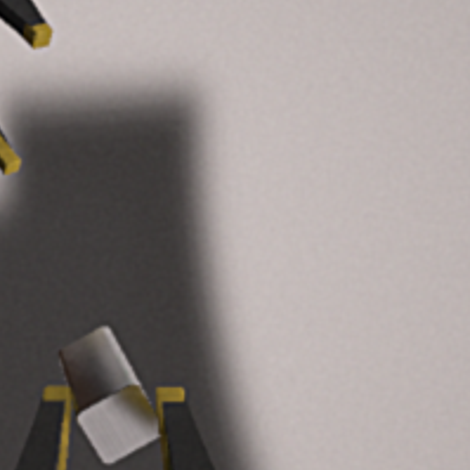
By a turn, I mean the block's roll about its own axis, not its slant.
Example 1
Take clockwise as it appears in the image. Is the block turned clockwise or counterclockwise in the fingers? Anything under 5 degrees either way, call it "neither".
Counterclockwise

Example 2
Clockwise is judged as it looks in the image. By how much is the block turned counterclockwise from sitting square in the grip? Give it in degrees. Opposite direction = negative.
+26

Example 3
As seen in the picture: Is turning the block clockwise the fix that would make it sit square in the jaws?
Yes
